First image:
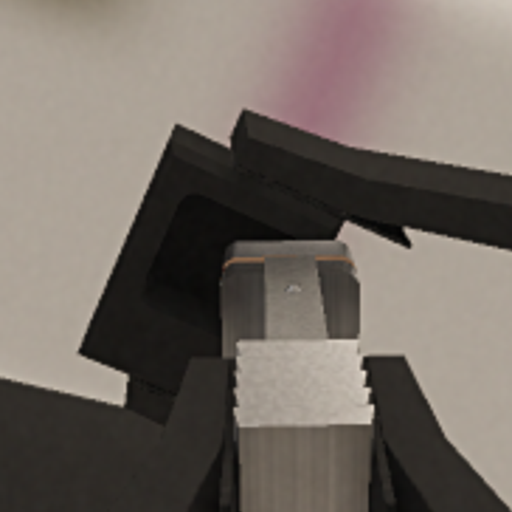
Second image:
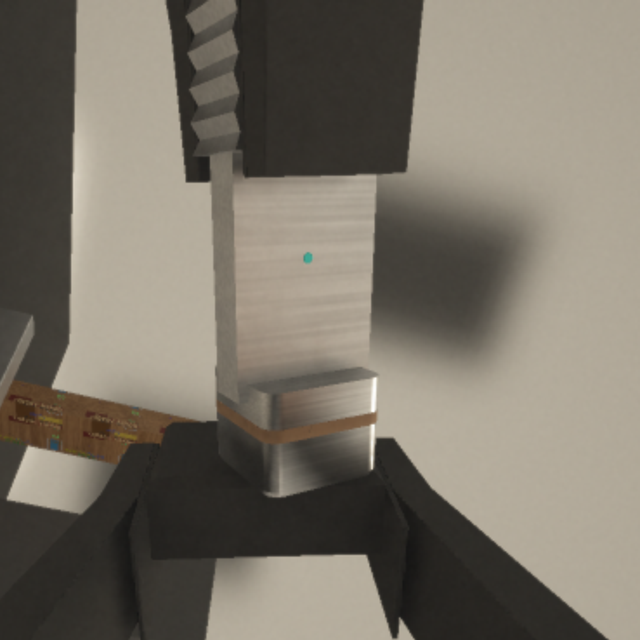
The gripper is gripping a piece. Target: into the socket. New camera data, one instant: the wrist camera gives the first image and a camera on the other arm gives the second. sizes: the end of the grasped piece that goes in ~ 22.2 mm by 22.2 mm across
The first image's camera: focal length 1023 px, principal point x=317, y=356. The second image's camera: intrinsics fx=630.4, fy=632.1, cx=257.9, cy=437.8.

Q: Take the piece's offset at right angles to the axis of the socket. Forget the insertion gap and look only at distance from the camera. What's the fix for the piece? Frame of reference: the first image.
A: Move it toward the camera.
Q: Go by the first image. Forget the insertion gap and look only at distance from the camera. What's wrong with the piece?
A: Too far from the camera.
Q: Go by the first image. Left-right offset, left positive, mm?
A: -12.1 mm
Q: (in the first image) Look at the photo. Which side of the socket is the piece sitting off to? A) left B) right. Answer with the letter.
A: B
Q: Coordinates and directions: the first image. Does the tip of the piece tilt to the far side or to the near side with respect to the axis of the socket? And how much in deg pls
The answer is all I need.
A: 0°
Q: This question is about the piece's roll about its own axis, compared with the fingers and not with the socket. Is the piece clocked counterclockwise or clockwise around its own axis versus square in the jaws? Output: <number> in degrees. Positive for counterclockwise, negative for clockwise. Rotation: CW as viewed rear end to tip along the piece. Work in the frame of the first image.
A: 0
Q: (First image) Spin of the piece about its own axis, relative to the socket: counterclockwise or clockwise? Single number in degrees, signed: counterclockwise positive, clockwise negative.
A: 26
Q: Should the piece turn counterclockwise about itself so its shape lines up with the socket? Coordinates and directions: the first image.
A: no
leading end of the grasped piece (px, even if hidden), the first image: x=288, y=299
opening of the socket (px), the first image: x=220, y=272
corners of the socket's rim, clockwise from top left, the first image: x=186, y=187, x=306, y=242, x=251, y=351, x=135, y=301
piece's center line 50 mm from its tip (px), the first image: x=298, y=432
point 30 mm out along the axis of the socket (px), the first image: x=213, y=338
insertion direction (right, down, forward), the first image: [-0.05, -0.40, 0.91]
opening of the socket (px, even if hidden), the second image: x=284, y=444
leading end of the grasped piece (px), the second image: x=293, y=464
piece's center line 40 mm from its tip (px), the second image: x=295, y=235
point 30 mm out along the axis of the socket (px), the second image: x=284, y=294
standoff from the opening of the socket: 1.1 mm
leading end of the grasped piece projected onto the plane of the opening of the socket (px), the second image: x=293, y=470
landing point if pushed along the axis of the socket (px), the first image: x=287, y=297
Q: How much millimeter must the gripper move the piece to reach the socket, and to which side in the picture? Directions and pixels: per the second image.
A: 1.8 mm to the left
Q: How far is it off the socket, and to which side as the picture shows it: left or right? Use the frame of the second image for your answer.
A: 1.8 mm to the right
